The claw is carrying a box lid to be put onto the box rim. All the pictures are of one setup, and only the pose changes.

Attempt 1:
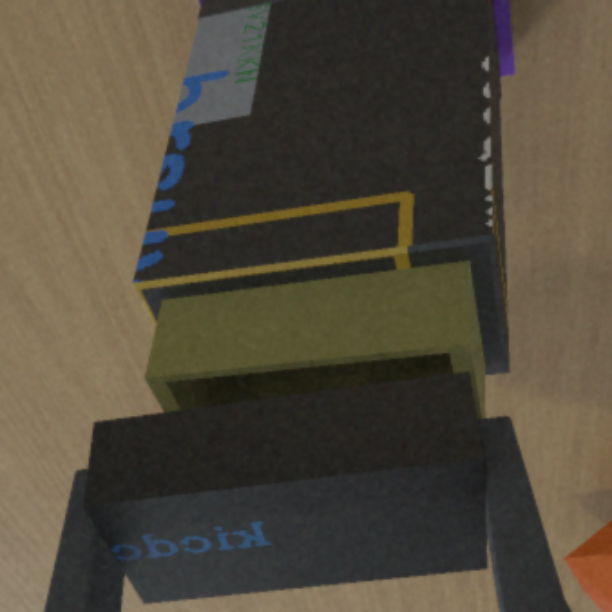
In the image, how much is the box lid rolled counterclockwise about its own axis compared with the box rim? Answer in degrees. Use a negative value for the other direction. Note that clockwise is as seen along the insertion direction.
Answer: -4
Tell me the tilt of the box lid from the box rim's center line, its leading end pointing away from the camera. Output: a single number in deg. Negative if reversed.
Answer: +2

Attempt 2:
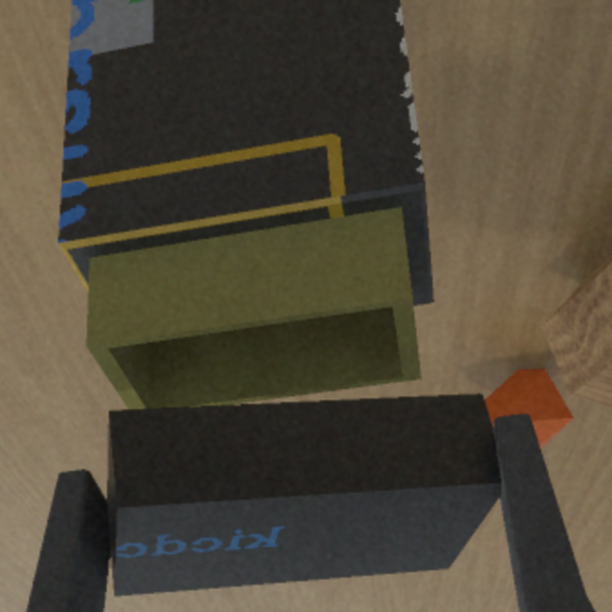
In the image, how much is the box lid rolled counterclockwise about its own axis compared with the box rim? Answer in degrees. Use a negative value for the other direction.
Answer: -20
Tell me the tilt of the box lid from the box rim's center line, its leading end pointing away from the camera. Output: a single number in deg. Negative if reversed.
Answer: +4

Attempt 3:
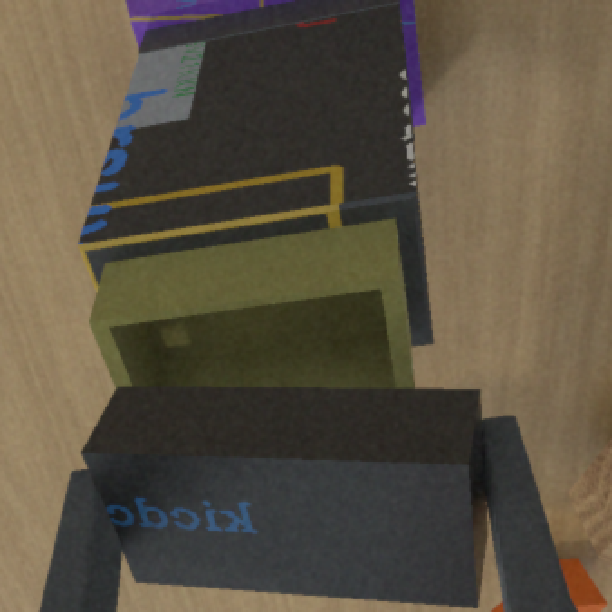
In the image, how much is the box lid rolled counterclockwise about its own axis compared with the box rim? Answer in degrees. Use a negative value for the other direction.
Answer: -1
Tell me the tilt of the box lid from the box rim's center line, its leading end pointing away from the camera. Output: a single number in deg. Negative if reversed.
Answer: +1

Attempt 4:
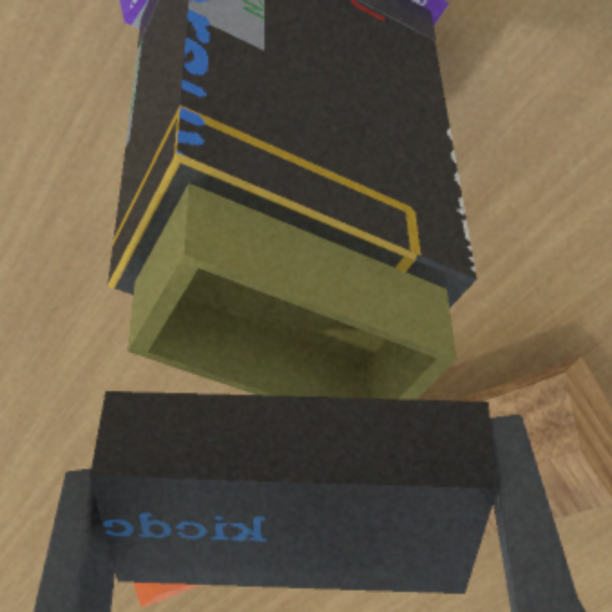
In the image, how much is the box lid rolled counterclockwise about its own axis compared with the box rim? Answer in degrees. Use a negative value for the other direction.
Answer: +28
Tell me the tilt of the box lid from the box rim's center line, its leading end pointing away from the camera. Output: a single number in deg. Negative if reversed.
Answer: 0

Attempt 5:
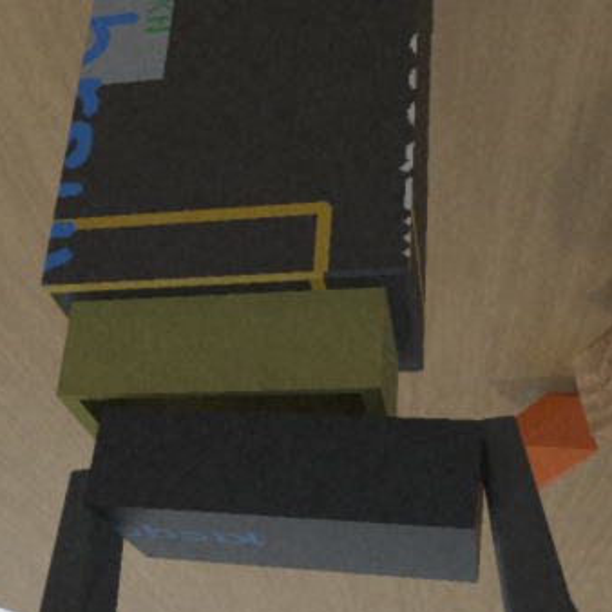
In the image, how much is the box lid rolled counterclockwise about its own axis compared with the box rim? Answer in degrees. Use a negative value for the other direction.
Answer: 0
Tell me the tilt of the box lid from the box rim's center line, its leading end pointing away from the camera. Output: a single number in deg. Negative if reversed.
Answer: -3
